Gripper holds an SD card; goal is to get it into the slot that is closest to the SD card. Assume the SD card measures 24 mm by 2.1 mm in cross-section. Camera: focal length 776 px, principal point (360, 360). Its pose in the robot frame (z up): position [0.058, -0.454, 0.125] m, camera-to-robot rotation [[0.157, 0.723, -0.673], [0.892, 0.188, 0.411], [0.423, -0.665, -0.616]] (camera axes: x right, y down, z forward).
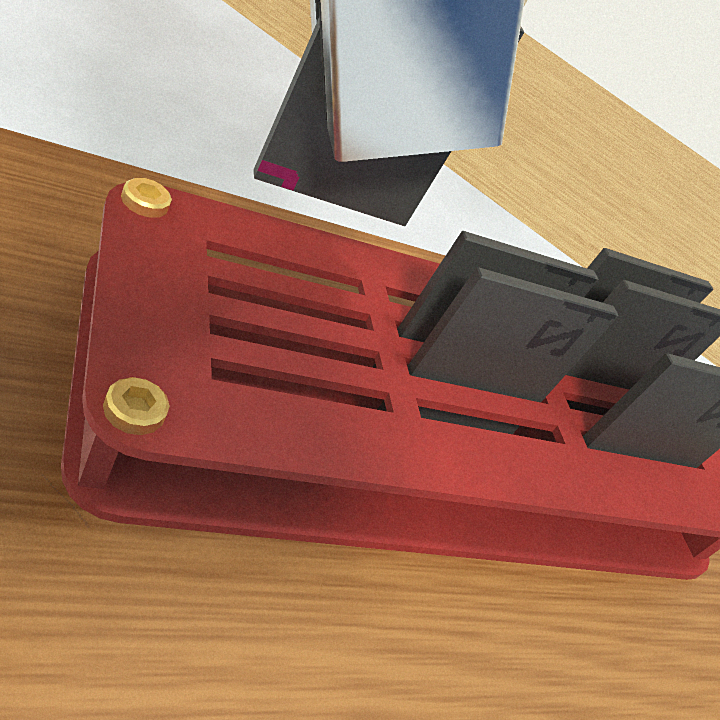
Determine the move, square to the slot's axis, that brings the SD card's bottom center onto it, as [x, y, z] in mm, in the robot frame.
[1.9, -2.0, 0.0]
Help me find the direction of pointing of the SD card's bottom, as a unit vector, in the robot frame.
[0.00, -0.01, -1.00]
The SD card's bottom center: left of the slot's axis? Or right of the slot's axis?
Right
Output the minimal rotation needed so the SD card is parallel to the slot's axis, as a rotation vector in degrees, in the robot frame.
[1, 0, 0]
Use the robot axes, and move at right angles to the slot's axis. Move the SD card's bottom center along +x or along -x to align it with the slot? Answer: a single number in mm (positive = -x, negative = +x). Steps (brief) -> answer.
Move right ≈ -1.1 mm, along [0.37, 0.93, 0.00]
Move farther from the camera ≈ -2.5 mm, along [-0.93, 0.37, 0.00]
x: -1.1 × 0.37 + -2.5 × -0.93 = 1.9 mm
So: -1.9
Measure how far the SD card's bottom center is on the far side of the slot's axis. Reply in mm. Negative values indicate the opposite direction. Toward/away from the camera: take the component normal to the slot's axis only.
2.5
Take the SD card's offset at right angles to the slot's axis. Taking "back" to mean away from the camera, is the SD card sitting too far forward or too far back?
too far back
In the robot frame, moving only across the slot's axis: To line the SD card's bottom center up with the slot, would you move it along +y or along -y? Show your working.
Move right ≈ -1.1 mm, along [0.37, 0.93, 0.00]
Move farther from the camera ≈ -2.5 mm, along [-0.93, 0.37, 0.00]
y: -1.1 × 0.93 + -2.5 × 0.37 = -1.9 mm
So: -y
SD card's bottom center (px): (331, 200)
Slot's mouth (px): (288, 268)
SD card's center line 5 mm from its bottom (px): (346, 172)
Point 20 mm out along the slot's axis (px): (342, 160)
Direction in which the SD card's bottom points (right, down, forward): [-0.43, 0.66, 0.61]
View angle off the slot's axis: 55°
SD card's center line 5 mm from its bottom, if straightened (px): (345, 172)
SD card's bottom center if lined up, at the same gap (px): (320, 204)
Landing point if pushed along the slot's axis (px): (299, 263)
